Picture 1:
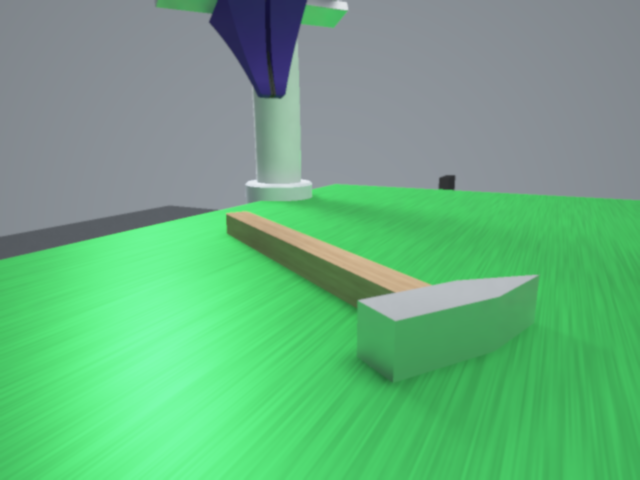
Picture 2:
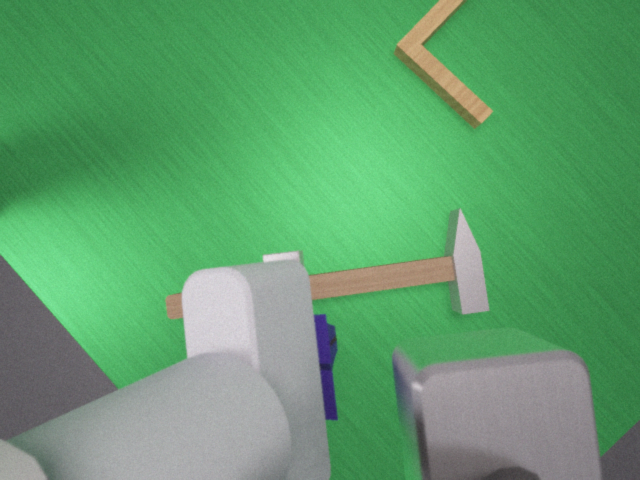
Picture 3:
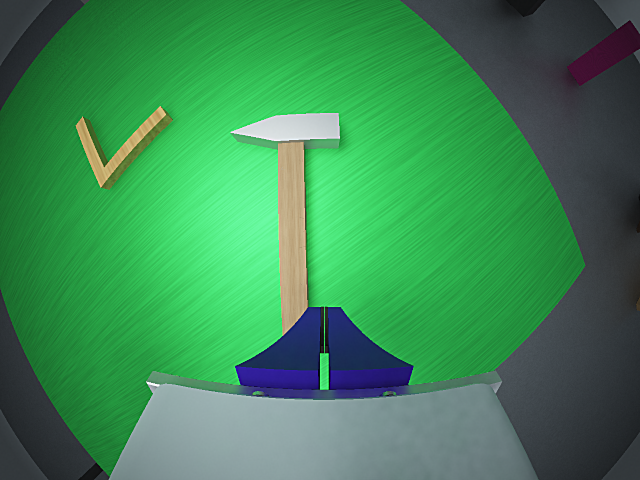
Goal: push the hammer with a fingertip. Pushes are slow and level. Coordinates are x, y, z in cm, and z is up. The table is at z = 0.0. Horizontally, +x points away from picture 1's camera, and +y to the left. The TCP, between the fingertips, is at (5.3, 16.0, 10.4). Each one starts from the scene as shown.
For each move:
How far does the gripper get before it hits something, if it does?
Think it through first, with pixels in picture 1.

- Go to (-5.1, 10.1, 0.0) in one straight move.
Path of the gripper's tip: (272, 96) to (403, 354)
Height above the table: 10.4 cm to 0.0 cm
After 14.5 cm, a finger hits the hammer at (395, 322).
Answer: About 14.5 cm

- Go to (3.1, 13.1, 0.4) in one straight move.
Path of the gripper's tip: (272, 96) to (325, 282)
Height above the table: 10.4 cm to 0.4 cm
After 9.2 cm, a finger hits the hammer at (317, 256).
Answer: About 9.2 cm
